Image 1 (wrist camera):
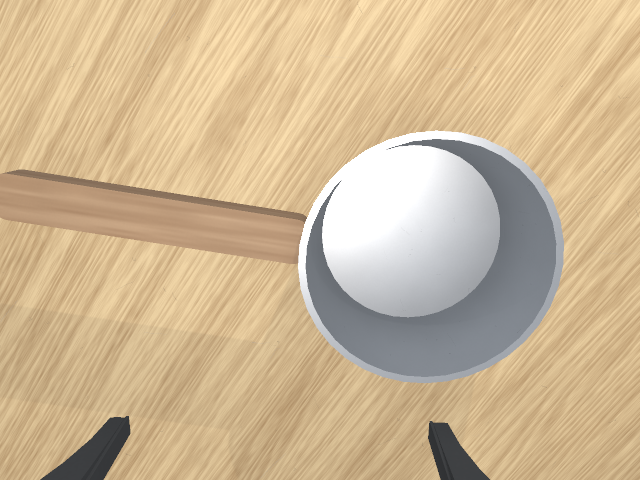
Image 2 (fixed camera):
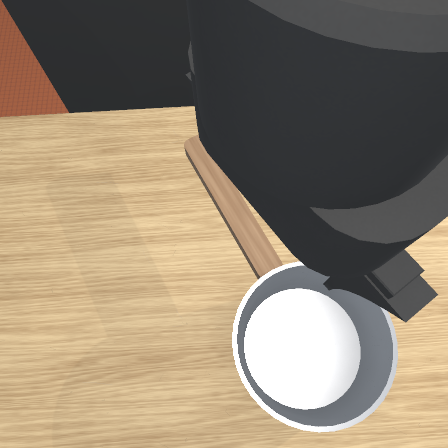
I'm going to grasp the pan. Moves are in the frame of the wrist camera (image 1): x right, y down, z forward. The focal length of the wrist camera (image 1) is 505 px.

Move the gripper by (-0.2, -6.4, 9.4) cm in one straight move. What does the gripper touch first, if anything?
Nothing
